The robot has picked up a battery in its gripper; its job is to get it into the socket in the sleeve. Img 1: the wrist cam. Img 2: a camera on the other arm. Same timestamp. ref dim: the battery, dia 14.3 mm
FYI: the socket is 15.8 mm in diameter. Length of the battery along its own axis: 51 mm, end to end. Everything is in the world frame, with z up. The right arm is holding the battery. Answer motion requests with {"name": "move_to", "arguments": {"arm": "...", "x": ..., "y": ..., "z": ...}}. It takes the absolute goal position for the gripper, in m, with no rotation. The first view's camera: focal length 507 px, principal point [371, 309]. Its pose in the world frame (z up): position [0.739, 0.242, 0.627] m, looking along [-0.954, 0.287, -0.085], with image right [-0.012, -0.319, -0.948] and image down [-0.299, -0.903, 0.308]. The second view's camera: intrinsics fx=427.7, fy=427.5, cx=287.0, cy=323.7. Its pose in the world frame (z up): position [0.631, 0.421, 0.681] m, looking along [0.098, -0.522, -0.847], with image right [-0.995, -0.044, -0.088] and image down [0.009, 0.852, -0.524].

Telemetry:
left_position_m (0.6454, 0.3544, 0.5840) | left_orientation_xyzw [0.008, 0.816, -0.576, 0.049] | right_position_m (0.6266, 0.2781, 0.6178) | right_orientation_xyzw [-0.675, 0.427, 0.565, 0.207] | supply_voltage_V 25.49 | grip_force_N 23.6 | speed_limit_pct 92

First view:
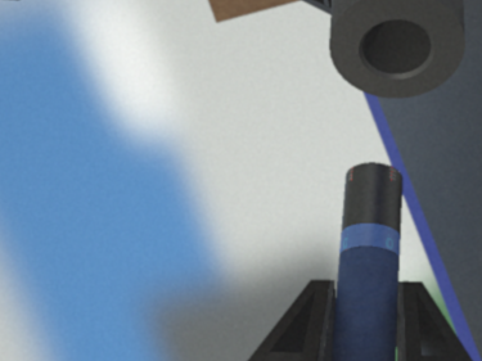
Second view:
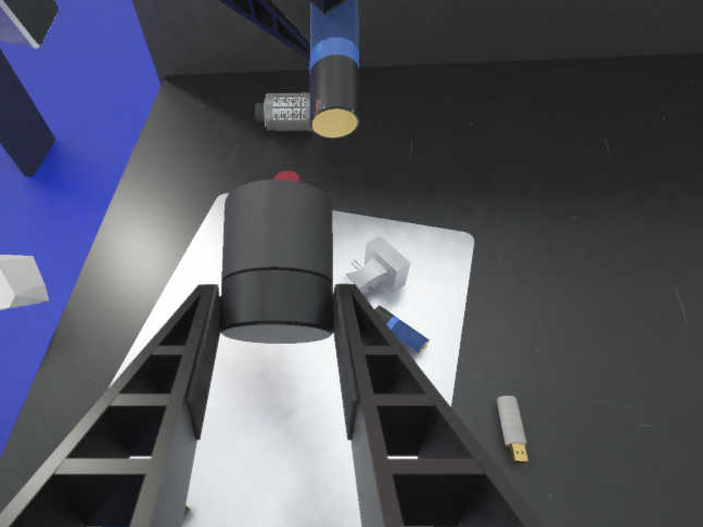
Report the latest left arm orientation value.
[0.008, 0.816, -0.576, 0.049]
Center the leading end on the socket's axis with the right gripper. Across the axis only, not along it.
{"name": "move_to", "arguments": {"arm": "right", "x": 0.6429, "y": 0.2765, "z": 0.6134}}
